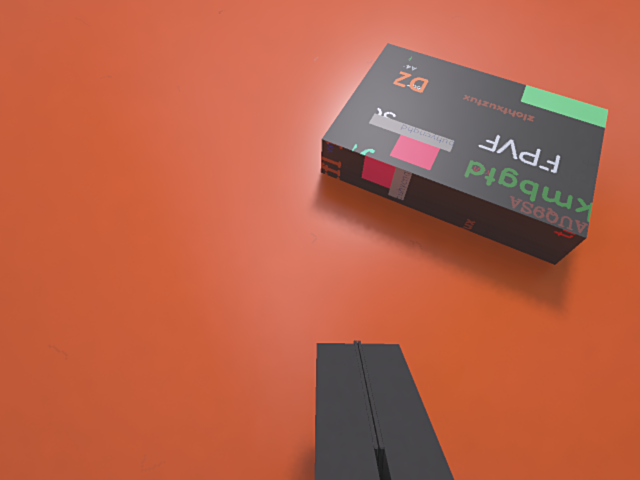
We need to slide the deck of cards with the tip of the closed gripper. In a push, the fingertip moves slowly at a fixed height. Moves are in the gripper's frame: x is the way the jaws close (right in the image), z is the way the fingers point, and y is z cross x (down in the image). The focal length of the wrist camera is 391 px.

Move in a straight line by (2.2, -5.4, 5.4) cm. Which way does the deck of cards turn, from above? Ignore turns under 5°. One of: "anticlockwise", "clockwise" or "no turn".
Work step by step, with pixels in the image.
The push goes from (355, 384) to (411, 148).
In the image, it goes mostly up.
The center of mass is at (462, 141). Projected to the push's height, it's at (465, 133).
The push's line passes left of the center of mass.
Pushing up, left of the center of mass, turns it clockwise.
Answer: clockwise

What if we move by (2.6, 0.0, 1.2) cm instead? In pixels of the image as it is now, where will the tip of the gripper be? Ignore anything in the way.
(449, 358)

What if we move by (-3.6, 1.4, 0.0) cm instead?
(207, 432)

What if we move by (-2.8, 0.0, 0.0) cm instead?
(236, 383)
